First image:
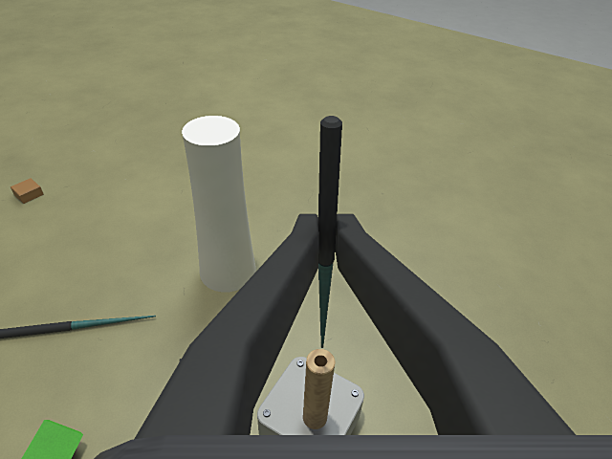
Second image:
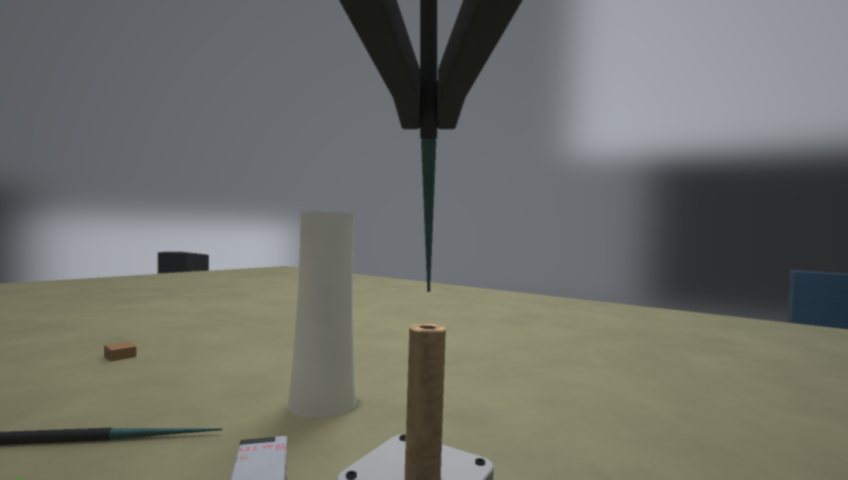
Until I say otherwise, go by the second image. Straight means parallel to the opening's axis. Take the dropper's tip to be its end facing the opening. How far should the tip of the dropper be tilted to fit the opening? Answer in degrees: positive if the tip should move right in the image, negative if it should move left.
-1.9°

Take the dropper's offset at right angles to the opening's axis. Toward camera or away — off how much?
1.0 mm toward the camera.

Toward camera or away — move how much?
1.0 mm away from the camera.

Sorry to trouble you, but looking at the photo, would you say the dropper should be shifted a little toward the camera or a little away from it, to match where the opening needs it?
away
